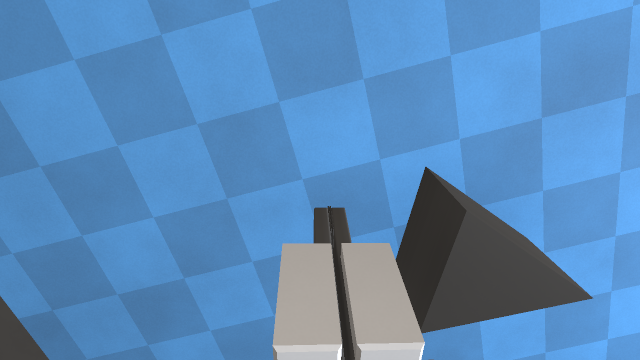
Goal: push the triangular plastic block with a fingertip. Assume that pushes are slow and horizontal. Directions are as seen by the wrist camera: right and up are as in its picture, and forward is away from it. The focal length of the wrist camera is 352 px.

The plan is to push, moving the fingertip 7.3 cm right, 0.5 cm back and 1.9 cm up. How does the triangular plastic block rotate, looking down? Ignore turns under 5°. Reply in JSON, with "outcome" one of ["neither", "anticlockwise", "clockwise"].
{"outcome": "clockwise"}

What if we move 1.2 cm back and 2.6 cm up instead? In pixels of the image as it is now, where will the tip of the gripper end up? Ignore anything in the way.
(329, 165)

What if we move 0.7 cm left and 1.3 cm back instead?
(311, 231)

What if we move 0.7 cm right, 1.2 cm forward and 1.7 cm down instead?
(342, 260)

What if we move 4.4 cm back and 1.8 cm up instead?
(332, 187)

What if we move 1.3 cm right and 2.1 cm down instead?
(358, 274)
